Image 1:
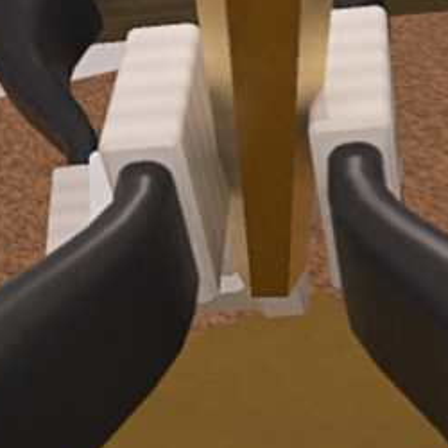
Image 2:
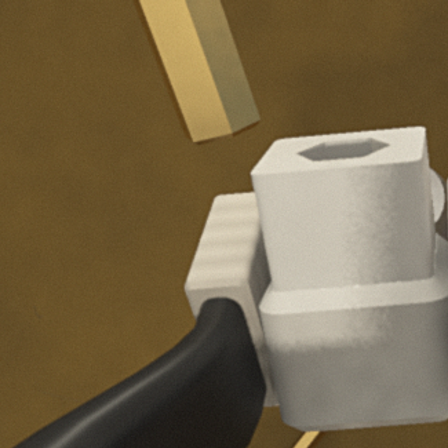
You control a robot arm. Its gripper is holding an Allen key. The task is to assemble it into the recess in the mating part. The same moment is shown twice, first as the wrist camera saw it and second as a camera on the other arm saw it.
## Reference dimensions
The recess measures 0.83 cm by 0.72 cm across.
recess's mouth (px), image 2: (343, 149)
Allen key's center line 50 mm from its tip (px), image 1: (265, 61)
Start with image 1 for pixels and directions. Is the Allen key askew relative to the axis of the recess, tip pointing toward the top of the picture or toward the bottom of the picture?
down
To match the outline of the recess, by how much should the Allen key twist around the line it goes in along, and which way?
Anticlockwise, 3°.
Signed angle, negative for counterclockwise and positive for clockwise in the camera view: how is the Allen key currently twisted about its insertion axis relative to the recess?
3°
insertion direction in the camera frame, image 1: [0.06, 0.22, 0.97]
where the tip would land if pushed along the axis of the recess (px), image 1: (270, 268)
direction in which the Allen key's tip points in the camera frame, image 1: [-0.08, 0.26, 0.96]
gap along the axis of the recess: 0.6 mm
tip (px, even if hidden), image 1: (270, 267)
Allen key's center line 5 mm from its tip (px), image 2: (205, 79)
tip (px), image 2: (224, 133)
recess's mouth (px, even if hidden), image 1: (154, 202)
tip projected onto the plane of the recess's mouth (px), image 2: (225, 139)
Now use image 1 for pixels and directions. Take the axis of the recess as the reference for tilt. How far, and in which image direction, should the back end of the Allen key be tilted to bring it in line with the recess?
8° to the left
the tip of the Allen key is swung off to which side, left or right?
left
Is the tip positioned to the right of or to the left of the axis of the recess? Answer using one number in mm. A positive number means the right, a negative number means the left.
12.7
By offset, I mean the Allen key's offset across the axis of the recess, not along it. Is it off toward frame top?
No
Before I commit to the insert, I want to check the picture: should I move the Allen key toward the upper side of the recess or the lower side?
Move it toward the upper side in the picture.
